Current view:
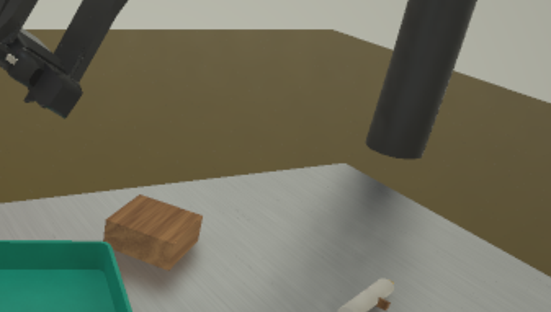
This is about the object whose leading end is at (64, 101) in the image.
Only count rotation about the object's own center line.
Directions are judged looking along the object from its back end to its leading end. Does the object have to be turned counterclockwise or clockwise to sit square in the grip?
counterclockwise

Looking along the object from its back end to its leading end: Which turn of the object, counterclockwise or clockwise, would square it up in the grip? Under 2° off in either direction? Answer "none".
counterclockwise

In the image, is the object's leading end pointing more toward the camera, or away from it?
toward
